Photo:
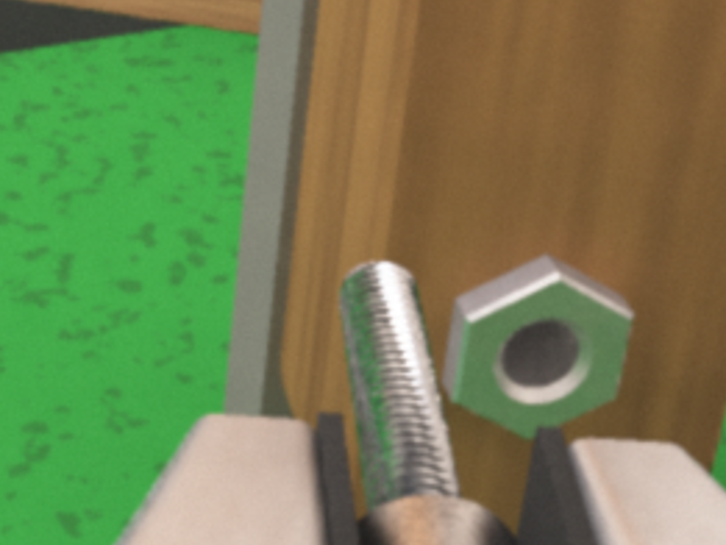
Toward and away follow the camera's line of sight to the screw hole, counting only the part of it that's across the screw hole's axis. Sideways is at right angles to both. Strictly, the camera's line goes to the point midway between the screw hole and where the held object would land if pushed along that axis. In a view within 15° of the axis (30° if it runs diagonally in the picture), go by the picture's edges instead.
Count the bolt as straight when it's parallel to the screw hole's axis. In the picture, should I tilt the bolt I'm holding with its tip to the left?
Yes

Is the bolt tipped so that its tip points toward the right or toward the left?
Its tip points toward the right.

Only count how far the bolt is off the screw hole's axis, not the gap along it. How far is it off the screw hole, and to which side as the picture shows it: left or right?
9 mm to the left

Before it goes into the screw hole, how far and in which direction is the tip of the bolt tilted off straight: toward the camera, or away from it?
4° away from the camera

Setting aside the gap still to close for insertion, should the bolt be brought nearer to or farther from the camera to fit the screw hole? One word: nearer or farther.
farther

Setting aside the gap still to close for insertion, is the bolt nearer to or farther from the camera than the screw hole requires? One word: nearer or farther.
nearer
